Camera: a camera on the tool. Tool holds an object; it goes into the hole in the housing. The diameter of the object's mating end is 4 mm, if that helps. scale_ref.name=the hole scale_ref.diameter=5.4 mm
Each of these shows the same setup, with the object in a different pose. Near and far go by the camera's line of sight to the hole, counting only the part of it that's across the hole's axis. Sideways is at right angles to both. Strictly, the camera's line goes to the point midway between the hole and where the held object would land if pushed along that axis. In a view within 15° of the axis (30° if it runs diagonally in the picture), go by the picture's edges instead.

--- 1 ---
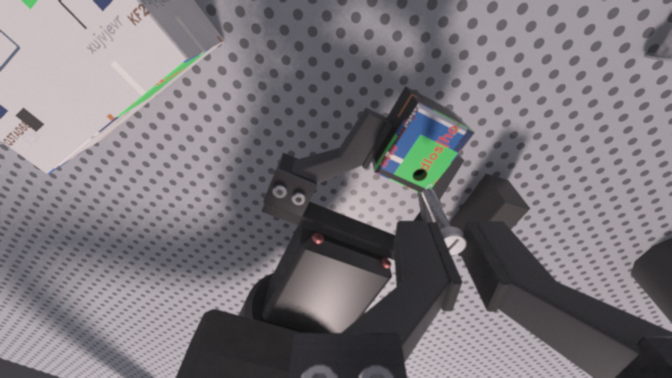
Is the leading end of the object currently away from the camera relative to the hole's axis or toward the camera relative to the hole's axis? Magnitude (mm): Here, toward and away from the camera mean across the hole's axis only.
0.0 mm
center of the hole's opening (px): (419, 175)
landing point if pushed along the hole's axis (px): (419, 175)
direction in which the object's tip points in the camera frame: [0.01, -0.54, 0.84]

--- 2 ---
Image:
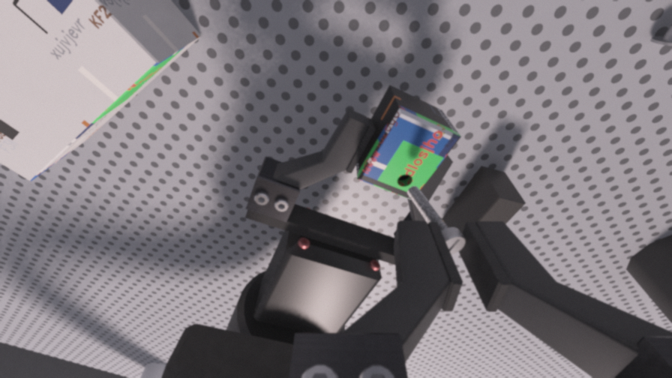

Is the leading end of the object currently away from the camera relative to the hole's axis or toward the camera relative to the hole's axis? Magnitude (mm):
toward, 0.7 mm
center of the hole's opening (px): (404, 180)
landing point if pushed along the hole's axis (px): (408, 177)
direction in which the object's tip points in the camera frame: [-0.22, -0.58, 0.78]

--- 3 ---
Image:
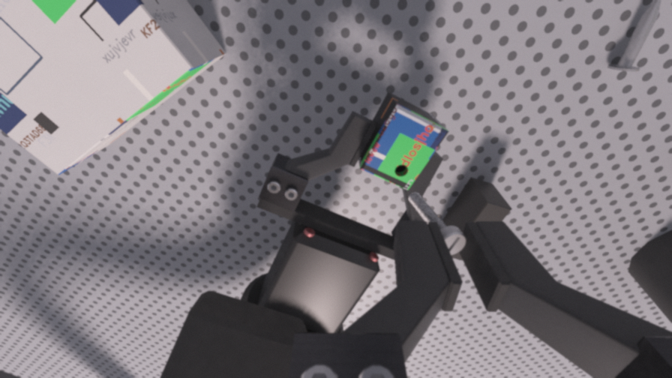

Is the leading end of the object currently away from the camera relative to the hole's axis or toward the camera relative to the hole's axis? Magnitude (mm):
toward, 1.0 mm
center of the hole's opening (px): (401, 170)
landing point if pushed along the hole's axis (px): (401, 168)
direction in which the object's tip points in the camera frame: [-0.18, -0.48, 0.86]

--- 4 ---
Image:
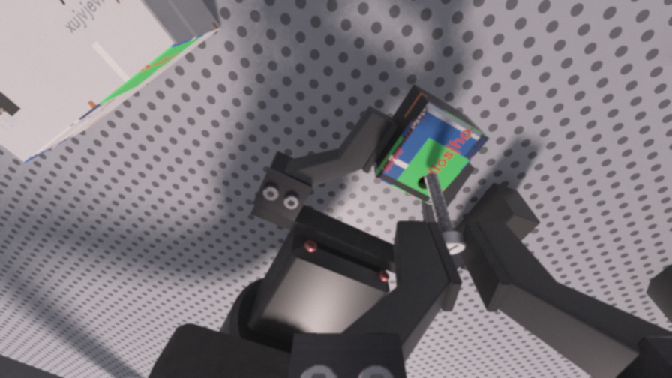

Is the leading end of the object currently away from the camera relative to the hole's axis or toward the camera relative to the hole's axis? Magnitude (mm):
toward, 3.4 mm
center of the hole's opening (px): (425, 182)
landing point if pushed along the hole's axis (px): (429, 171)
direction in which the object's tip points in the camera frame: [-0.01, -0.80, 0.61]

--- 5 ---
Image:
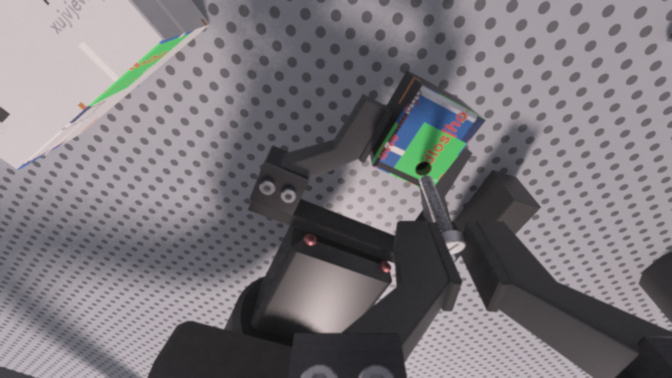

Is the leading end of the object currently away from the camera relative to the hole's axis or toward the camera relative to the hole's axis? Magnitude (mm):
away, 1.4 mm
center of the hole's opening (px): (423, 168)
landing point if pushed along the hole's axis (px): (422, 173)
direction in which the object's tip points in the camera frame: [-0.08, -0.76, 0.65]

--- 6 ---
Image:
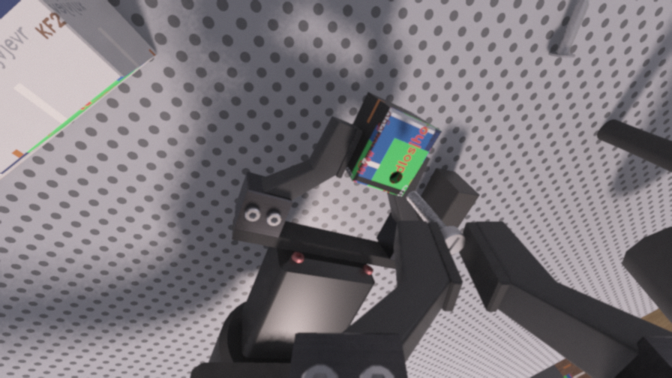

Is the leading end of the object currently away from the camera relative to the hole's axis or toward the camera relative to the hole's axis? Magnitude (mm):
toward, 0.1 mm
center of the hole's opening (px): (395, 177)
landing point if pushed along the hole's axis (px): (396, 177)
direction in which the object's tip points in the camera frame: [-0.21, -0.49, 0.85]

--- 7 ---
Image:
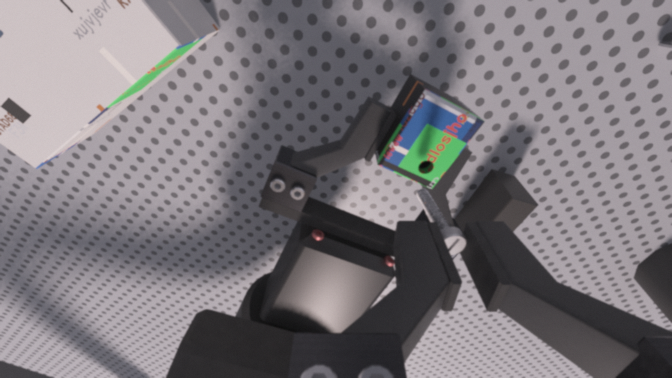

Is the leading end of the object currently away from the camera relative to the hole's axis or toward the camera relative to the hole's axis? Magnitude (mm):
away, 3.4 mm
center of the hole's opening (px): (425, 167)
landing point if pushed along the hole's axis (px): (416, 180)
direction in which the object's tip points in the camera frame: [-0.07, -0.54, 0.84]

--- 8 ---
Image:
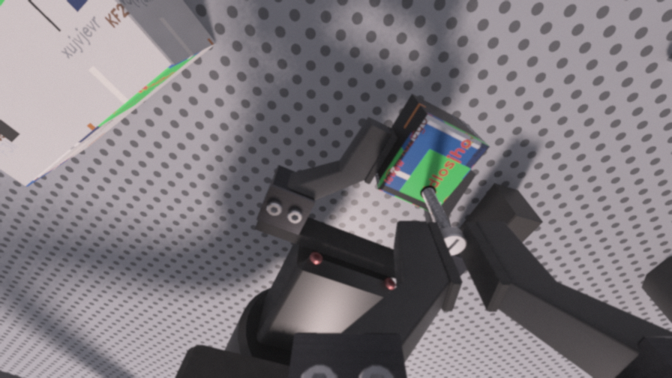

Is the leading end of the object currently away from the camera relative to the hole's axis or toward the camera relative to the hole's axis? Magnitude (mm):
away, 0.2 mm
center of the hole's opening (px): (428, 192)
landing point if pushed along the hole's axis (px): (428, 192)
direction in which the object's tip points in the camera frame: [0.02, -0.54, 0.84]
